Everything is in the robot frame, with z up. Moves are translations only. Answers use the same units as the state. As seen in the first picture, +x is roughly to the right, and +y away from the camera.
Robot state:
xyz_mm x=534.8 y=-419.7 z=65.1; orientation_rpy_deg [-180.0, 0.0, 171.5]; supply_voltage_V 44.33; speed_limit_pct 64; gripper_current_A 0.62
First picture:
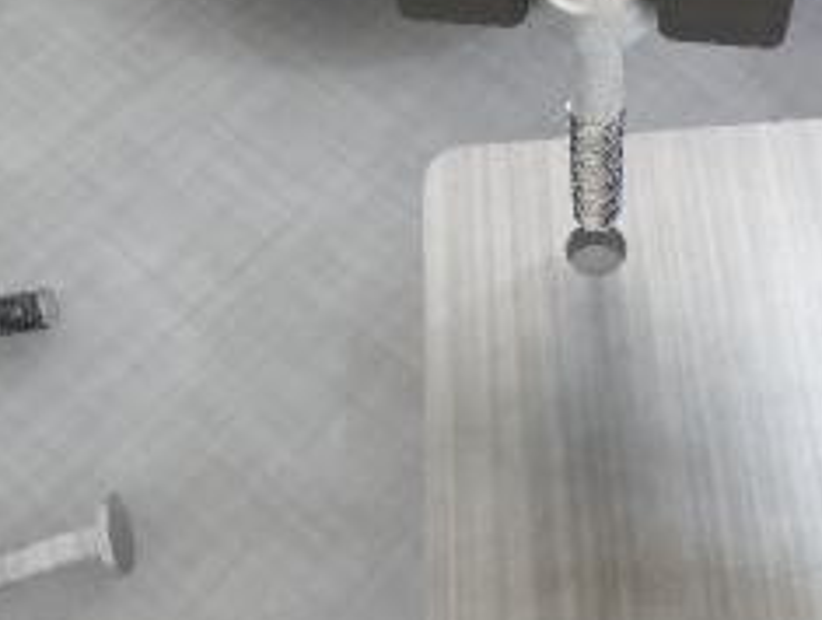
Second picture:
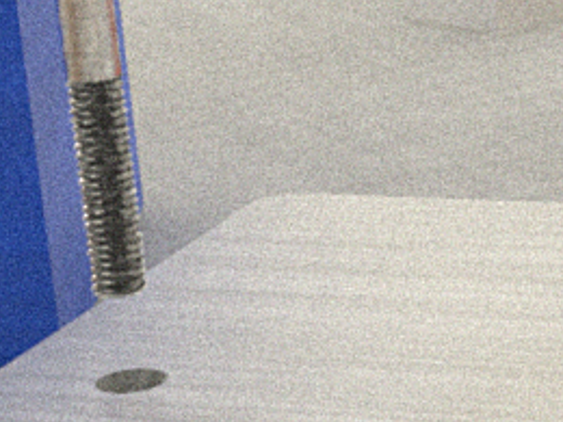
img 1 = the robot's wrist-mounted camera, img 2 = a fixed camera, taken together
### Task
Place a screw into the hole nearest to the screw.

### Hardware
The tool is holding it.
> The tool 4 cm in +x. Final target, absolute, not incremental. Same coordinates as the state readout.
x=574.8 y=-419.7 z=65.1
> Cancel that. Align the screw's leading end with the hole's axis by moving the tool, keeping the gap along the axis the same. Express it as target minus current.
x=0.0 y=0.0 z=0.0
